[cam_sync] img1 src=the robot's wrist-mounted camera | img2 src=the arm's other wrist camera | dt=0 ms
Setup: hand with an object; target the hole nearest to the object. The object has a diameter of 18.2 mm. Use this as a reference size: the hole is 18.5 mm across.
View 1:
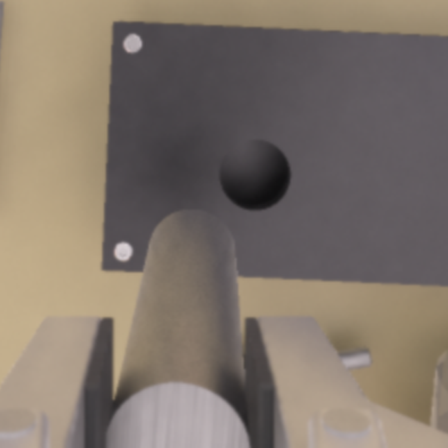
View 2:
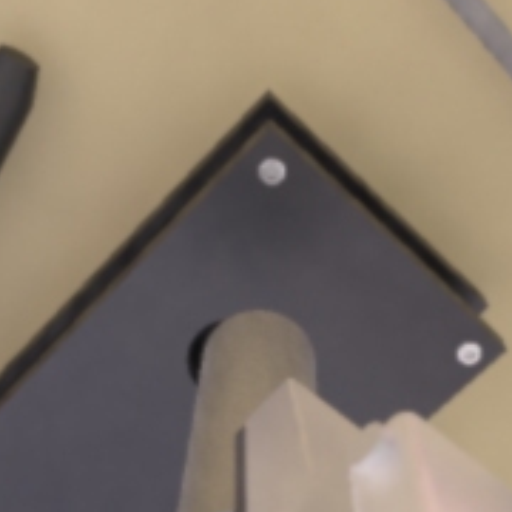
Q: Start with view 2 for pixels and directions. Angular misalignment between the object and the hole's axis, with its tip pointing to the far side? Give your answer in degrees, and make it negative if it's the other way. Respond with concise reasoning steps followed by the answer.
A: Tip at (259, 363)
10 mm back along its center line: (257, 387)
If it were straight, that would be at (259, 392)
The difference has a component of 4.9 px to the near side
At about 5.68 px/mm, that's 4.9 / 5.68 = 0.9 mm
Its rear end leans asin(0.9 / 10) = 5° that way, so its tip points to the far side
=> 5

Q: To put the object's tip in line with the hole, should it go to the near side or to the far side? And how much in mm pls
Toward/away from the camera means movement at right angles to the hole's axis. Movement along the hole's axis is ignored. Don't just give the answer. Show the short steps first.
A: View 2: tip at (259, 363), hole at (234, 360)
View 1: tip at (192, 251), hole at (255, 175)
Let g be the gap along the axis, d the offset away from view 2's camera, and s the offset to the right in view 2
s ≈ 4.5 mm
In view 2 it looks 0.3 mm out along the axis: 0.45 g + 0.89 d - 0.02 s = 0.3
In view 1 it looks -18.9 mm across the axis (right is positive): 0.97 d - 0.25 s = -18.9
Solving: g = 37.1 mm, d = -18.3 mm
=> far side, 18.3 mm
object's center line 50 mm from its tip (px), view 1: (182, 383)
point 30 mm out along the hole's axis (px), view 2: (232, 438)
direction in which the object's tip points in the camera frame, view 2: [-0.04, -0.42, 0.90]
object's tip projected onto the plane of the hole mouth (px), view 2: (257, 274)
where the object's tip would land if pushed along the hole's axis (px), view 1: (189, 207)
